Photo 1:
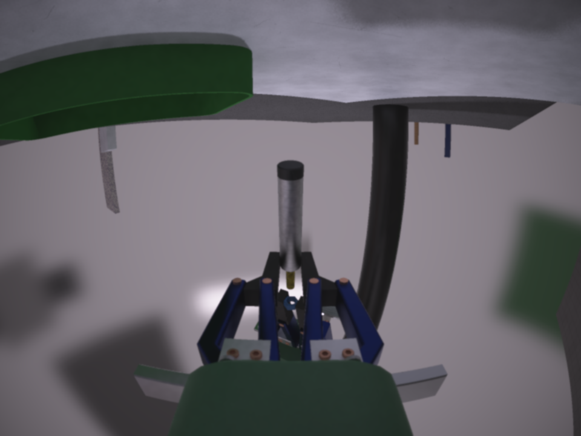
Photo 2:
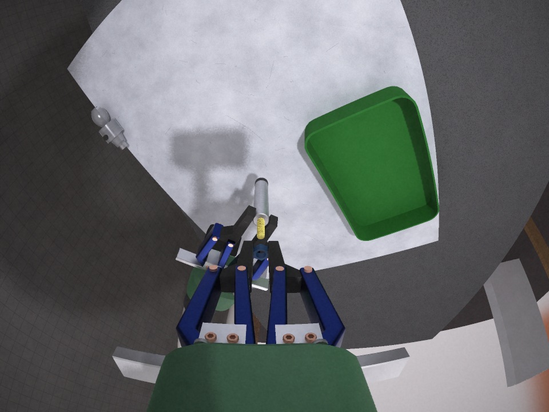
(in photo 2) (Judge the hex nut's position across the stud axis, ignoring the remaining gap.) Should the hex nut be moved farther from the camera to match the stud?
Yes
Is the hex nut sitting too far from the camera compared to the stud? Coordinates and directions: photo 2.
No
